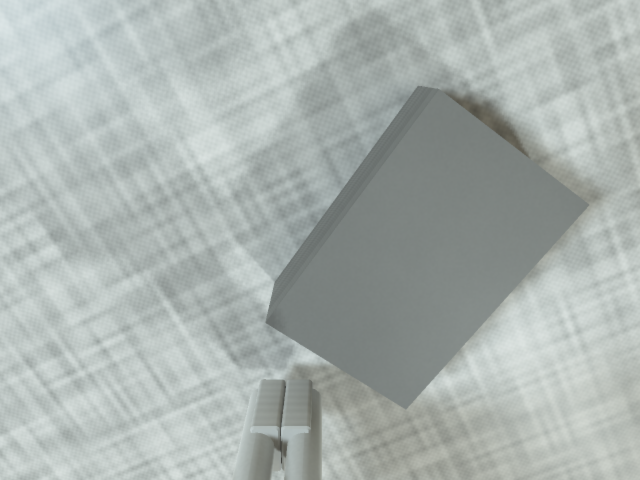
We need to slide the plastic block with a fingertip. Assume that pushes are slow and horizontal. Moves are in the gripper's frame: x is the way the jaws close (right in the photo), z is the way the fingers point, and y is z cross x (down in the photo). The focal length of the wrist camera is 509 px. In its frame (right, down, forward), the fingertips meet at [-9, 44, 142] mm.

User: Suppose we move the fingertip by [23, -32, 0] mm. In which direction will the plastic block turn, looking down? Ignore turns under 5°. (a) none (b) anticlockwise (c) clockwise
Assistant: a

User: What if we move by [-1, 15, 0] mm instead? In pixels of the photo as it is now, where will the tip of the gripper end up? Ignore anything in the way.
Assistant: [283, 443]
